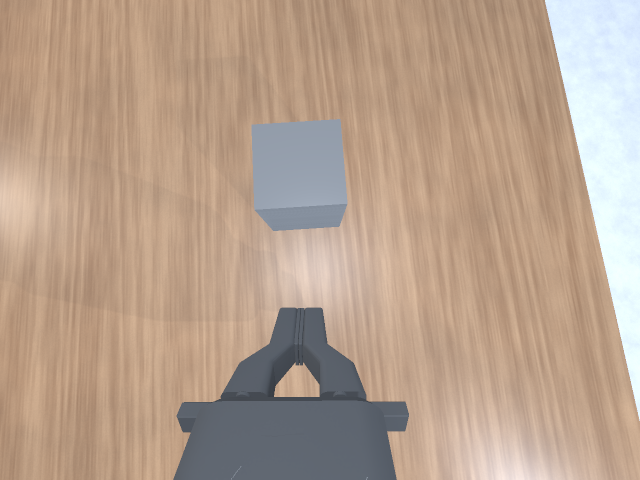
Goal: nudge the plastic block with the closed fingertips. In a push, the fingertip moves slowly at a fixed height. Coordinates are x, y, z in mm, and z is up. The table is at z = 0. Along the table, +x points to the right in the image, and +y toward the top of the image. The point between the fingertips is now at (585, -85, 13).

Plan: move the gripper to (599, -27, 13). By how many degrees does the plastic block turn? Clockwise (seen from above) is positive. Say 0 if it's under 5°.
-9
